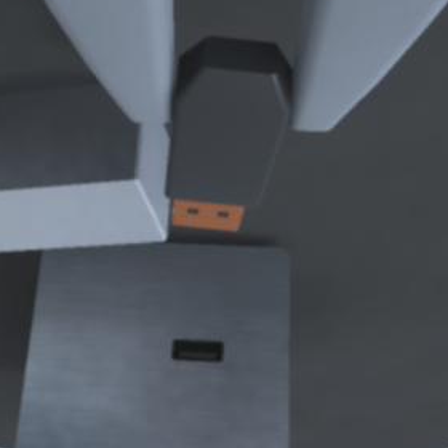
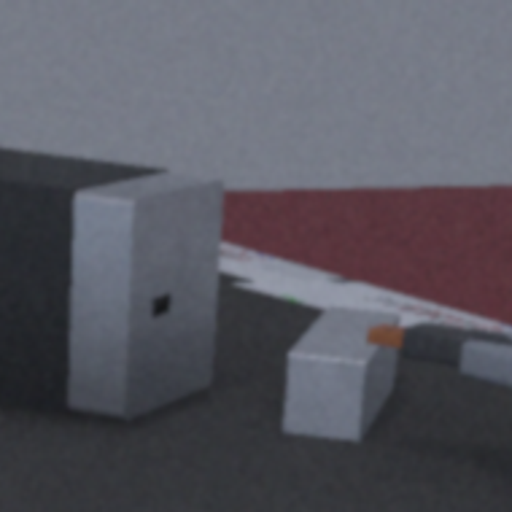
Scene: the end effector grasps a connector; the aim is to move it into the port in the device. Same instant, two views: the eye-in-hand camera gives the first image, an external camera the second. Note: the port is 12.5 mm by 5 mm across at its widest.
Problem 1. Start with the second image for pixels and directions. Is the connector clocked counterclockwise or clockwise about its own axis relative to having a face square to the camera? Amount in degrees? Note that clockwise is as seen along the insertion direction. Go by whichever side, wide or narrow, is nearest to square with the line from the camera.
Unclear from this view: probably between 13° clockwise and 17° counterclockwise. I'd look again from closer, or from another side.
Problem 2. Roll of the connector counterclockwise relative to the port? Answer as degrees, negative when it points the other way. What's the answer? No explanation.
-1
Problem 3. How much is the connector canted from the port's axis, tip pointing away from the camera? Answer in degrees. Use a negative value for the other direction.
6
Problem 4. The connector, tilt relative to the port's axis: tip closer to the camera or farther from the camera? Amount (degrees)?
farther, 6°
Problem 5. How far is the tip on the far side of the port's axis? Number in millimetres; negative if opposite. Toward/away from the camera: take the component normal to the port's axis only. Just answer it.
-1
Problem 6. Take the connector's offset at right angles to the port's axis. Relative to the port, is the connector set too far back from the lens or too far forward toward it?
Too far forward toward the lens, 1 mm.
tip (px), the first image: [205, 217]
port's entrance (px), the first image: [197, 350]
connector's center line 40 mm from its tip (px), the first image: [236, 74]
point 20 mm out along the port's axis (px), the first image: [198, 320]
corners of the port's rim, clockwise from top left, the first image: [174, 340], [222, 343], [221, 361], [173, 358]
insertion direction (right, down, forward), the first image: [0.04, 0.40, 0.92]
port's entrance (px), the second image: [161, 305]
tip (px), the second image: [375, 333]
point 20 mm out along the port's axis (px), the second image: [220, 314]
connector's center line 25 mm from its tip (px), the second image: [452, 345]
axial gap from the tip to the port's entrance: 71 mm
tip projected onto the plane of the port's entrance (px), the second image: [160, 300]
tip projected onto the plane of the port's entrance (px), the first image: [201, 356]
